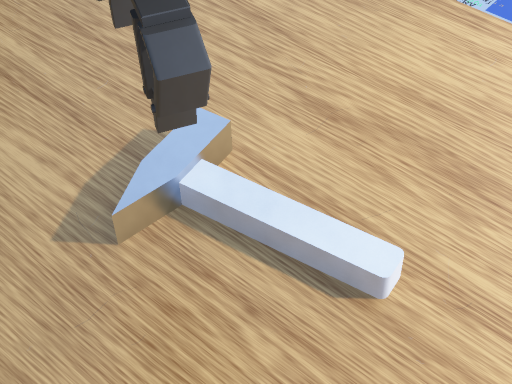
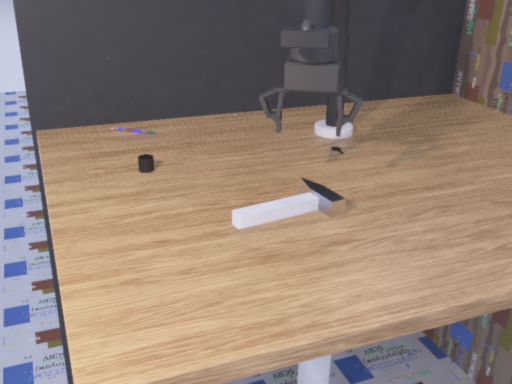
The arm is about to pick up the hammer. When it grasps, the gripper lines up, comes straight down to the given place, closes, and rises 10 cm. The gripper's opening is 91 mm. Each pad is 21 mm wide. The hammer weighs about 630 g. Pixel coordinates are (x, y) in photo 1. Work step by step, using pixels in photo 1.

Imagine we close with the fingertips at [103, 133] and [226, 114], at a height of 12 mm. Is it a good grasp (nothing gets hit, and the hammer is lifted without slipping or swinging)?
Way in: clear.
The fingers overlap it by 17 mm from their tips.
They meet a corner or a slope.
That's too steep for friction to hold.
Answer: No
